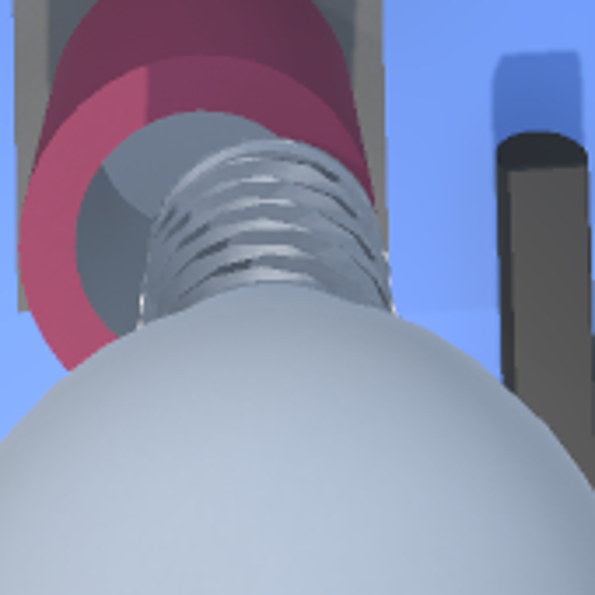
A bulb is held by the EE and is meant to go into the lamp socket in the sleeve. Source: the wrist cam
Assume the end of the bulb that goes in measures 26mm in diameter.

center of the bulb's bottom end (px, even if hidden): [265, 249]
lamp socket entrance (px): [199, 237]
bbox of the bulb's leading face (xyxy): [157, 140, 373, 358]
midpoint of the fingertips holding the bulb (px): [283, 574]
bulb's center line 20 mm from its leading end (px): [268, 380]
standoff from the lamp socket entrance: 0.7 mm
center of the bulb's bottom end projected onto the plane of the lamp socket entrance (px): [265, 245]
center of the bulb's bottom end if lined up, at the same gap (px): [199, 240]
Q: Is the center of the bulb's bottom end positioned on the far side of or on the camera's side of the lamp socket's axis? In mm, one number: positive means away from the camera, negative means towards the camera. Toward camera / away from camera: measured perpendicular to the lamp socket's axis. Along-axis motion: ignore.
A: 1.4
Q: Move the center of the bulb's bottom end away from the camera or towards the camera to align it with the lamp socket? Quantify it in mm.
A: 1.4 mm towards
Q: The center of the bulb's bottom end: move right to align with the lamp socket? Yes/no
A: no
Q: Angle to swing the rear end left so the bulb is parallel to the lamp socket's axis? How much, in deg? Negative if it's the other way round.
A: -1
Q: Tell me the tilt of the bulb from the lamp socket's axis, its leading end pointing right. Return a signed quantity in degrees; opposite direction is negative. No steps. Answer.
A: 1
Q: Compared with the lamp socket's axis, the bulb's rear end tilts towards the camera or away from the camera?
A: away
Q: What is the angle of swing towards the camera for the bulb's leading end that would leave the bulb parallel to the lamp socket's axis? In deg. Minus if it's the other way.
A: -2
